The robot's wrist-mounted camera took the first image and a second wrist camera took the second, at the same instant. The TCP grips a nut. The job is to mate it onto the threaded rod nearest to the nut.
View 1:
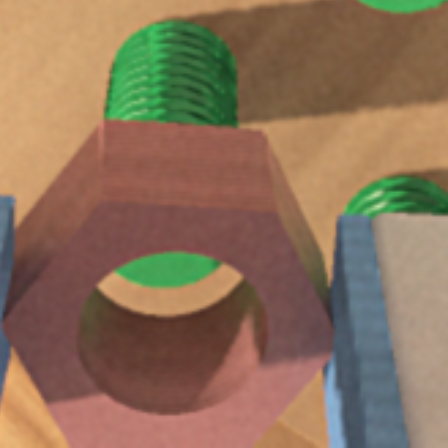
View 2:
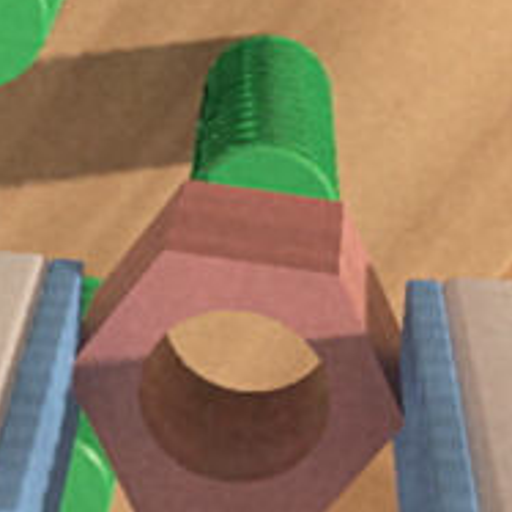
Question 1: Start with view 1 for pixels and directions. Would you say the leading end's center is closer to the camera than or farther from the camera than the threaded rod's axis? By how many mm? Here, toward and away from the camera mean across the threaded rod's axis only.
4 mm closer
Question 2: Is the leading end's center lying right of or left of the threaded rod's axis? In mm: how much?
0 mm
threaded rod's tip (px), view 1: (162, 227)
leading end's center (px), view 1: (168, 241)
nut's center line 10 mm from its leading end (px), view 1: (172, 333)
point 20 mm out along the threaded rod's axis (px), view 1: (148, 411)
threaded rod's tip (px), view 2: (261, 219)
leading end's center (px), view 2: (249, 312)
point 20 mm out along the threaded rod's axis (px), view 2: (255, 374)
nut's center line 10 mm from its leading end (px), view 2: (234, 396)
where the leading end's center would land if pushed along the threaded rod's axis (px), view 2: (252, 262)
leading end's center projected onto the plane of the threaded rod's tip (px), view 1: (172, 186)
